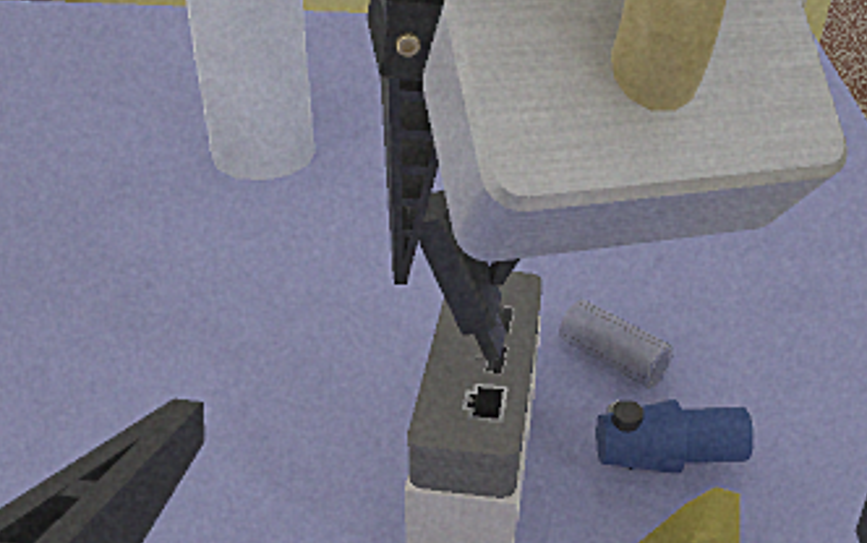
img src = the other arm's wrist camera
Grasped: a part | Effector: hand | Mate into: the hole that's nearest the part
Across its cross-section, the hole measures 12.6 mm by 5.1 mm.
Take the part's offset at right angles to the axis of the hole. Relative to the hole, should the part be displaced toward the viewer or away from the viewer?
Away from the viewer
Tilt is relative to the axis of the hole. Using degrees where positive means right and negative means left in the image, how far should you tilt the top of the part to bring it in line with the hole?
21.4°
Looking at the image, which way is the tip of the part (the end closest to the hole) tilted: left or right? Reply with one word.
right
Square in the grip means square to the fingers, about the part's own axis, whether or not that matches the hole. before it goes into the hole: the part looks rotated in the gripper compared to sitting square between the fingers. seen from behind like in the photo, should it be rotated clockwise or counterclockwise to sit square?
counterclockwise
